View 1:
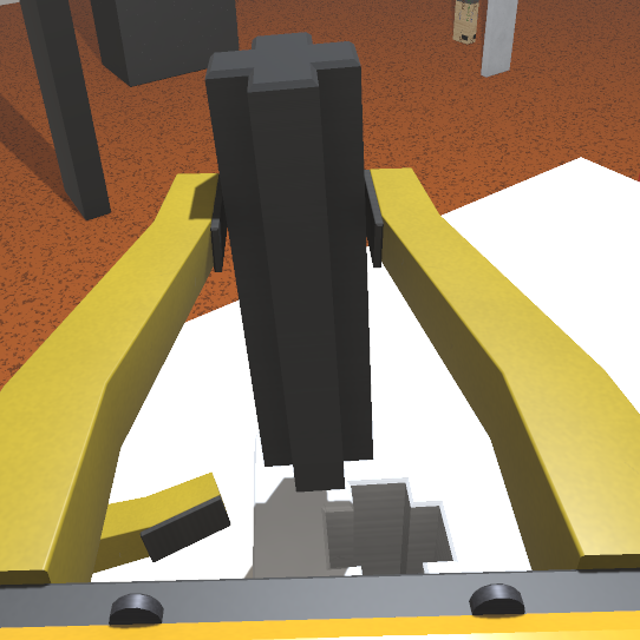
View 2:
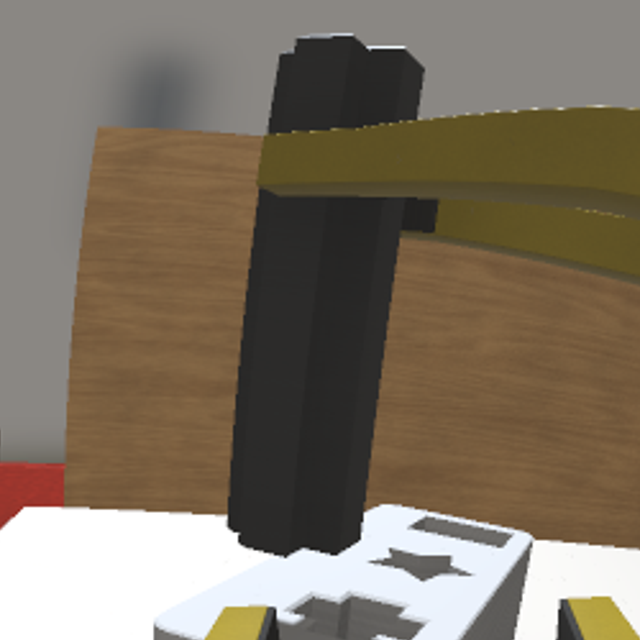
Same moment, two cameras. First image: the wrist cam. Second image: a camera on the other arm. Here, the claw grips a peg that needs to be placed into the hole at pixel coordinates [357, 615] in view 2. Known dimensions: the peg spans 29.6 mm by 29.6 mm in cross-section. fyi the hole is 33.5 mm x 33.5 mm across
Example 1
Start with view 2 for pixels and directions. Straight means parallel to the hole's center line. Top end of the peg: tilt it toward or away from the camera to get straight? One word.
away

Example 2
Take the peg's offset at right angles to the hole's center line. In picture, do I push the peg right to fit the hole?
Yes

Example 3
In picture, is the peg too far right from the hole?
No

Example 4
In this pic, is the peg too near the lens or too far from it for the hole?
Too near

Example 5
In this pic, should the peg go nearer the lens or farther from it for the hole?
Farther
